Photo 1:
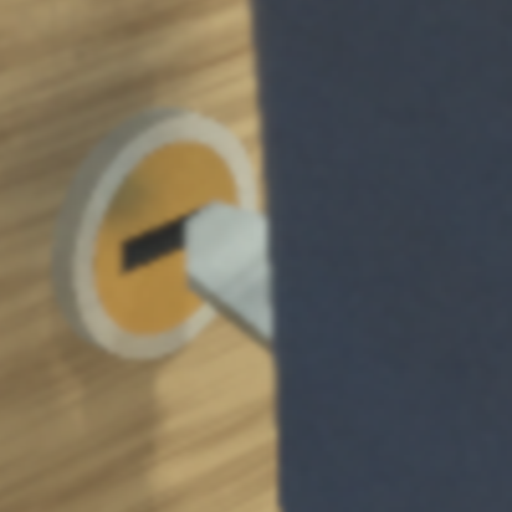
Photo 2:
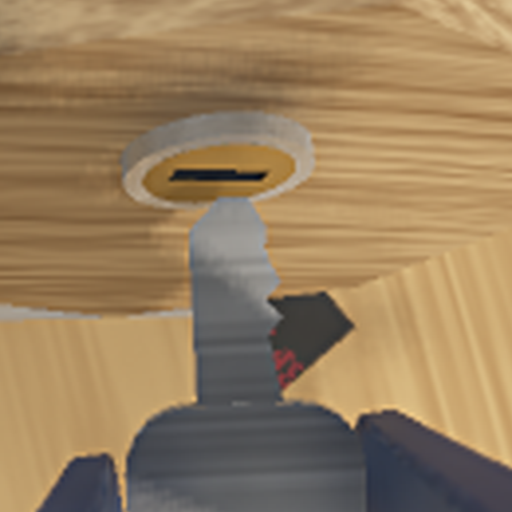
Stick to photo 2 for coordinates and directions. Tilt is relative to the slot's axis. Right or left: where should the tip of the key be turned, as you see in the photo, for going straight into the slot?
left
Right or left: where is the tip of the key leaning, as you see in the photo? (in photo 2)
right
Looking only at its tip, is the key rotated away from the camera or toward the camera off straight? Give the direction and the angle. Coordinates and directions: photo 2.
Toward the camera, 20°
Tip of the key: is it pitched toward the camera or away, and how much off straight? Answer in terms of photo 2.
Toward, 20°
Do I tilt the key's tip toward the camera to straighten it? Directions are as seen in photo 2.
No.
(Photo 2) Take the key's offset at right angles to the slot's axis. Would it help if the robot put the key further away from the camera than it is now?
Yes
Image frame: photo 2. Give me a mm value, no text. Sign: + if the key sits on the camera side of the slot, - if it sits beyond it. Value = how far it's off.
2
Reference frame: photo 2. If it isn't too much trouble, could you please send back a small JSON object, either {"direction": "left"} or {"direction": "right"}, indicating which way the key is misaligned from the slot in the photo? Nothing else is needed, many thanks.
{"direction": "right"}
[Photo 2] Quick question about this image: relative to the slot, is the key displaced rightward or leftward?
It's displaced rightward.
